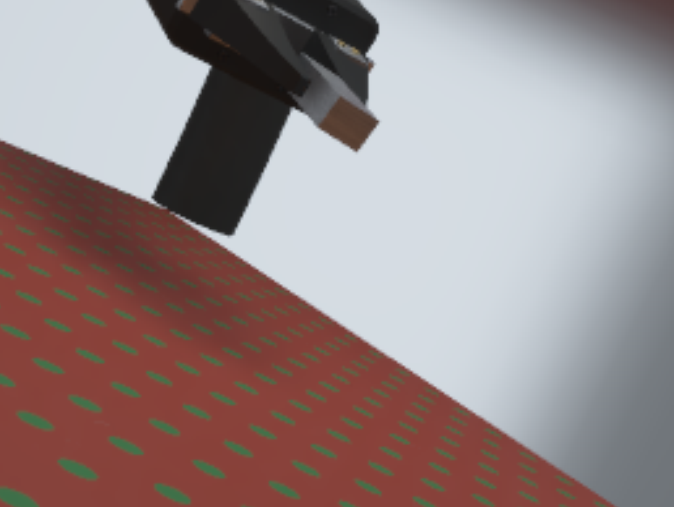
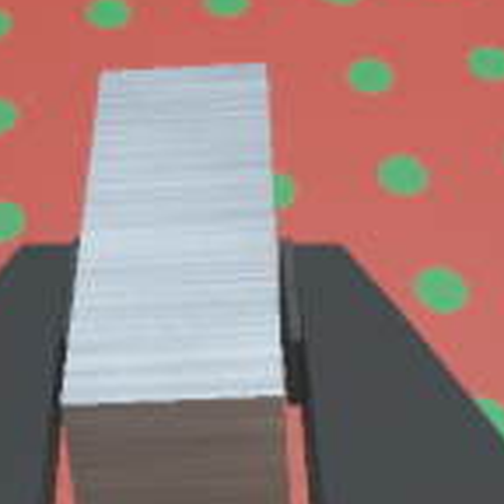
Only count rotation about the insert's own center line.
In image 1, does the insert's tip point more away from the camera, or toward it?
toward
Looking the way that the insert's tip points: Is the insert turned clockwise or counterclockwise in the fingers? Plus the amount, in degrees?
5 degrees counterclockwise
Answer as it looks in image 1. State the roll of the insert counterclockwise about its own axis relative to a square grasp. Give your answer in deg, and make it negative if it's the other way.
-5
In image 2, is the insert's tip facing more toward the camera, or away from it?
away
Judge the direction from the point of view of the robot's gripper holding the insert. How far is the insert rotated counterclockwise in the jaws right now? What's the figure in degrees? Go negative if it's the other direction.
5
